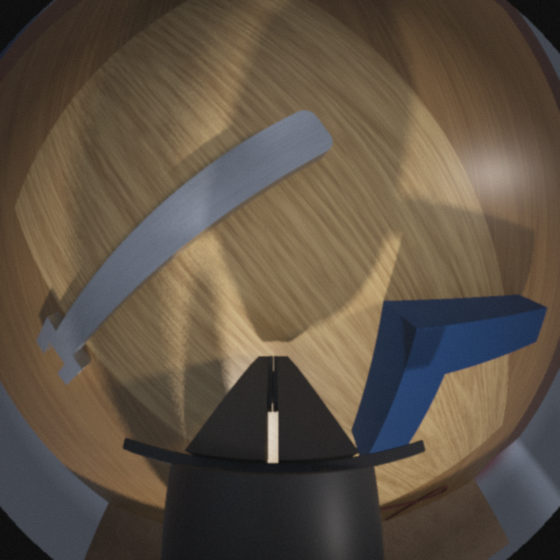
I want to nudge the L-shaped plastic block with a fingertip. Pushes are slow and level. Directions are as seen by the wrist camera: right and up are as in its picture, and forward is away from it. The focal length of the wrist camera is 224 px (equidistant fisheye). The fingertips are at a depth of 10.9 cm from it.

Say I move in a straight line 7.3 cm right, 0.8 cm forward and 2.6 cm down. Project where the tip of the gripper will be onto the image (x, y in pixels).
(392, 385)

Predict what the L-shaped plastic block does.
It slides, and turns counterclockwise by about 20° (seen from above).
